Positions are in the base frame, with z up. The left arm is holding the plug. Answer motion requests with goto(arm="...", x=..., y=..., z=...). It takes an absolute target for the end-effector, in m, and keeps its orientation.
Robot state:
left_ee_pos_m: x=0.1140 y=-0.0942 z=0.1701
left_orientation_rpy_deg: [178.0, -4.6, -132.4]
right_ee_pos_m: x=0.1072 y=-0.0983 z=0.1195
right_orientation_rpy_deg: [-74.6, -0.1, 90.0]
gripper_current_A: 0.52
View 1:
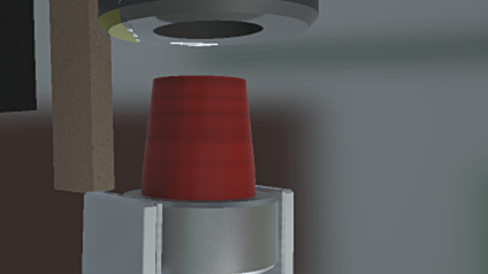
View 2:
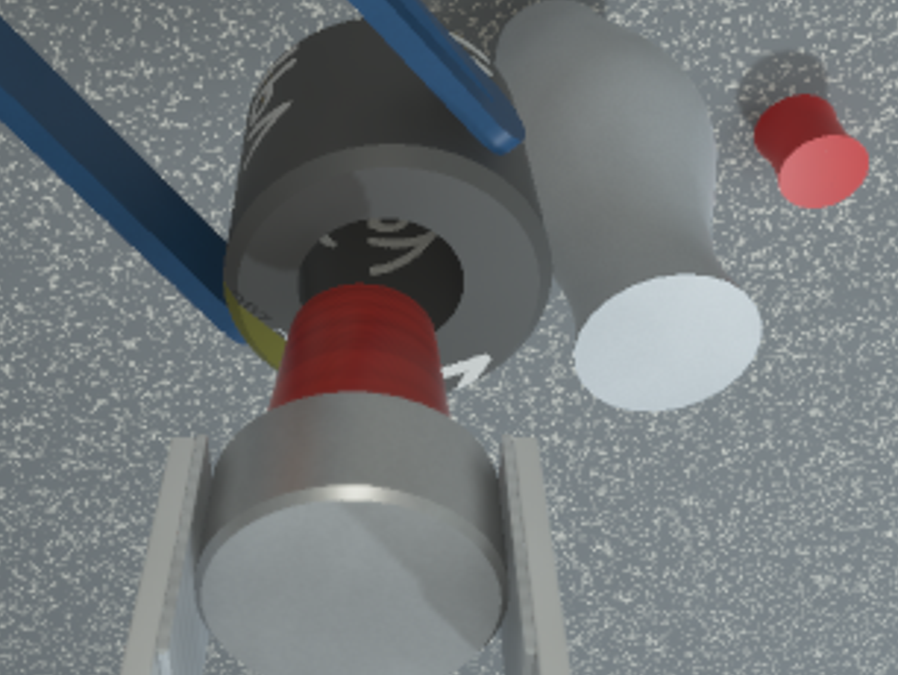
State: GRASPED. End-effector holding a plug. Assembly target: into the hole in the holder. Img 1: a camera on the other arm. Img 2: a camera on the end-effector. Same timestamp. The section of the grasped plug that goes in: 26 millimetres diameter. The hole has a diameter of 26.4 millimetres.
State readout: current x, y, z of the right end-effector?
x=0.1072 y=-0.0983 z=0.1195

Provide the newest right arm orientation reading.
[-74.6, -0.1, 90.0]

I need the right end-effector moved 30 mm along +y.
goto(arm="right", x=0.1072, y=-0.0683, z=0.1195)
